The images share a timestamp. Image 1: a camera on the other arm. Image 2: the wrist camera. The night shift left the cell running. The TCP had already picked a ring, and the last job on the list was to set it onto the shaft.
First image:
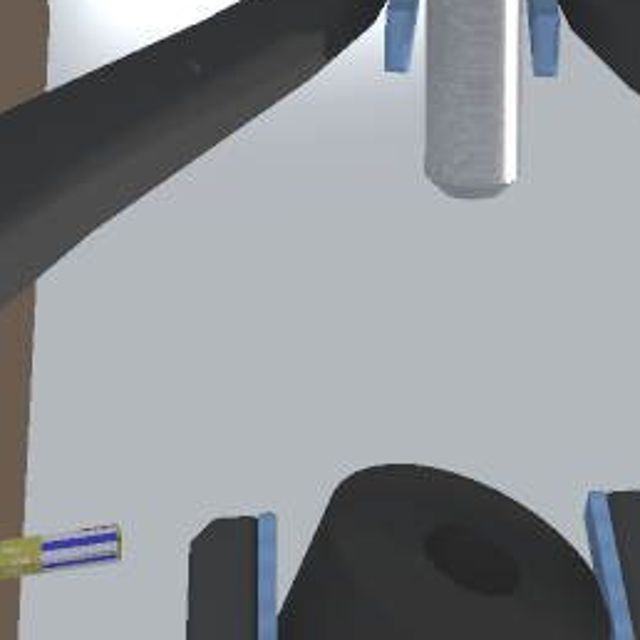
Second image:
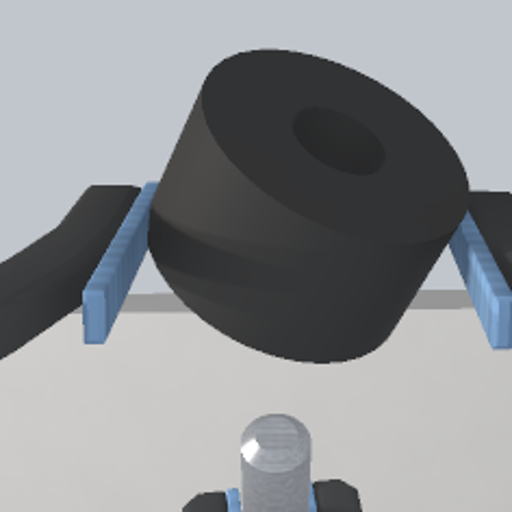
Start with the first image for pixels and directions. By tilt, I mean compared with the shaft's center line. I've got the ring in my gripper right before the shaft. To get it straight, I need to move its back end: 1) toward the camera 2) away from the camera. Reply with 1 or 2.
1

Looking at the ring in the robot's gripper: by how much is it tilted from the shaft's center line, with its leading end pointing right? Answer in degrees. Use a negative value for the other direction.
23

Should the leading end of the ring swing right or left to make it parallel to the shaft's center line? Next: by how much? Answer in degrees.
Left, 23 deg

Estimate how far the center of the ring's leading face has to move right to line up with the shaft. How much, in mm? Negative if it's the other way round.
0

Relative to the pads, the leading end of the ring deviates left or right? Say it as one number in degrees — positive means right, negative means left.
22

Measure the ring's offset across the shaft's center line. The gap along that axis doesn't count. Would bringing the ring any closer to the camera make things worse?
Yes
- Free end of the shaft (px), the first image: (472, 191)
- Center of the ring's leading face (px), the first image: (472, 558)
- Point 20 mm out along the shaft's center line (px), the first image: (469, 421)
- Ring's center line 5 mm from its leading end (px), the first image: (449, 608)
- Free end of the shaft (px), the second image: (275, 434)
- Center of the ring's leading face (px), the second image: (275, 261)
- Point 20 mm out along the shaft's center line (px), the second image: (276, 320)
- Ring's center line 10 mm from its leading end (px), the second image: (316, 184)
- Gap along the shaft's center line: 31 mm
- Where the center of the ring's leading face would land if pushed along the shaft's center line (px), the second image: (275, 448)
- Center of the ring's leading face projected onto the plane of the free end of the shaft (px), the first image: (476, 198)

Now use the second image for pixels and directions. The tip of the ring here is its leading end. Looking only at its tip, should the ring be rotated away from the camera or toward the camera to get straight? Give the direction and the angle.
Away from the camera, 7°

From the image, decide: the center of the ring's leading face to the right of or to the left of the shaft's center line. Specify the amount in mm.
0 mm
